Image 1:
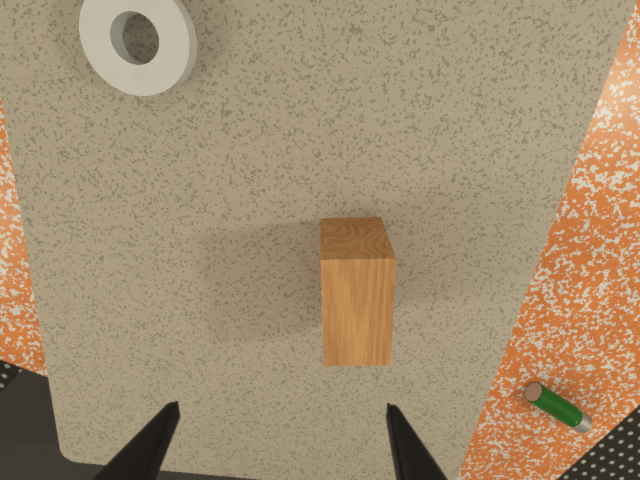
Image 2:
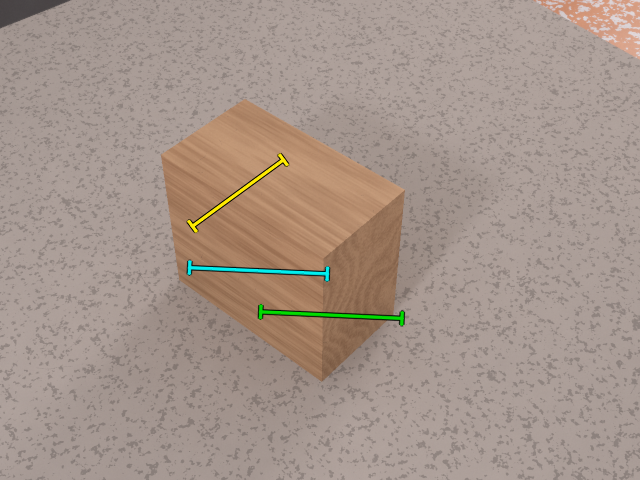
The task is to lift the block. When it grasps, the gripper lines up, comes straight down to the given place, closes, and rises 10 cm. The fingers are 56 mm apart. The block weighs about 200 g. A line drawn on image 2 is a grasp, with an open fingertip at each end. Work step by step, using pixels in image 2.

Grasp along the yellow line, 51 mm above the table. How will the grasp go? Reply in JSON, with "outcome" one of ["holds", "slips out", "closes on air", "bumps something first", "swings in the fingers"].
Open fingertips: (192, 226) and (283, 159)
Way in: clear.
The fingers overlap it by 26 mm from their tips.
Width at the pads: 48 mm
Once gripped, the pads press on it head-on.
Weight: about 200 g
Center of mass: (282, 238), 25 mm horizontally from the middle of where it's gripped
The pads can hold that.
Answer: {"outcome": "holds"}
